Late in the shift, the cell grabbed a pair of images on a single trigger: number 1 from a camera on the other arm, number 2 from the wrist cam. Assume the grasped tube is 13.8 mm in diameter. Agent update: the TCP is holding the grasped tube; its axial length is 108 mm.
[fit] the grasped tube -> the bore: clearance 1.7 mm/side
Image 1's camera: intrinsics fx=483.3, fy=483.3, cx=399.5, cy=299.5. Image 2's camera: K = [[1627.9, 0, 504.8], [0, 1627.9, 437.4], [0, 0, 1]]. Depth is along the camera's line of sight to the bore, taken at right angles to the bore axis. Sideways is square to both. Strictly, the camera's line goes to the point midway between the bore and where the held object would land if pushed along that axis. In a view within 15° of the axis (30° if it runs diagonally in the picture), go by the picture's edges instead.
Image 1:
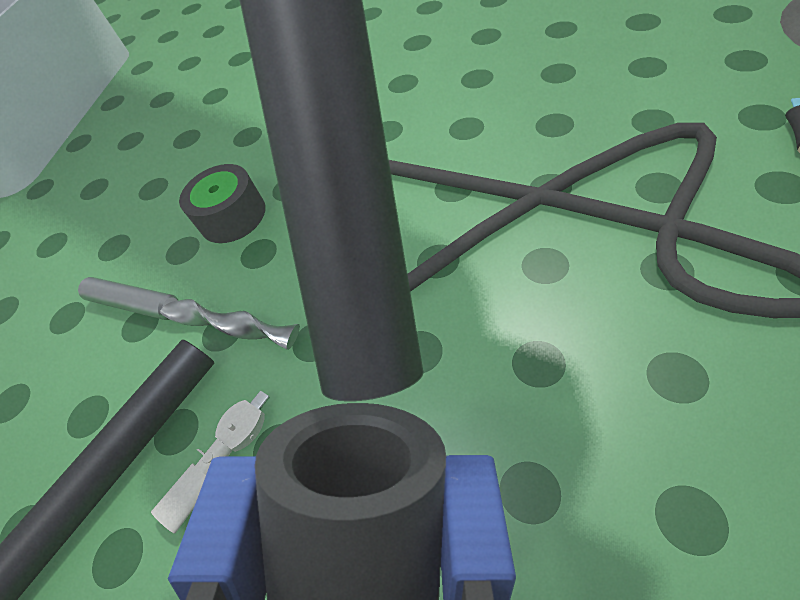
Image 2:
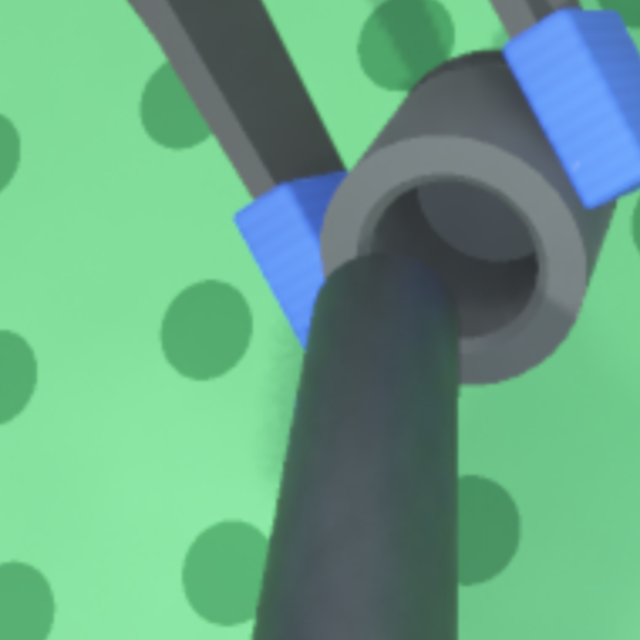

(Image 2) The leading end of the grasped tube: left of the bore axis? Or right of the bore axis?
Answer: left
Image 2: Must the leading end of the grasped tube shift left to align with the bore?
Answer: no
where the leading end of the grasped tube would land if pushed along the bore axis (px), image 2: (416, 266)
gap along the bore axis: 12.4 mm
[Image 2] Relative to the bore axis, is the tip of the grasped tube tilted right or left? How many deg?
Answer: left, 10.6°
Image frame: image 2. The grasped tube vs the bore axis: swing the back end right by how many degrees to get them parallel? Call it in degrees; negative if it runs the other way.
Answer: -10.6
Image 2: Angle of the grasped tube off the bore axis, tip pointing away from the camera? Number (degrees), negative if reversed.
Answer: 5.9
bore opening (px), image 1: (352, 450)
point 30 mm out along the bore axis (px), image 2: (373, 412)
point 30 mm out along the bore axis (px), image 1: (348, 246)
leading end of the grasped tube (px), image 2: (385, 320)
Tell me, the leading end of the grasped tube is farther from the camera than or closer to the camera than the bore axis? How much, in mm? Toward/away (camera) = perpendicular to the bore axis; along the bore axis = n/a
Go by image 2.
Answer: farther, 1.9 mm
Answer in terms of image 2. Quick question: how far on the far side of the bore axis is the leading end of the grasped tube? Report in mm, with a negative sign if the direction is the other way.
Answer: 1.9
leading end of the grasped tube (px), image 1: (372, 379)
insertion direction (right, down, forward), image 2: [0.19, -0.50, 0.85]
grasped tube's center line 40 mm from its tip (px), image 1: (313, 60)
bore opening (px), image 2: (451, 266)
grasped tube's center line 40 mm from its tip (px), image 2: (362, 564)
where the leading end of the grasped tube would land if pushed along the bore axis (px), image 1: (372, 458)
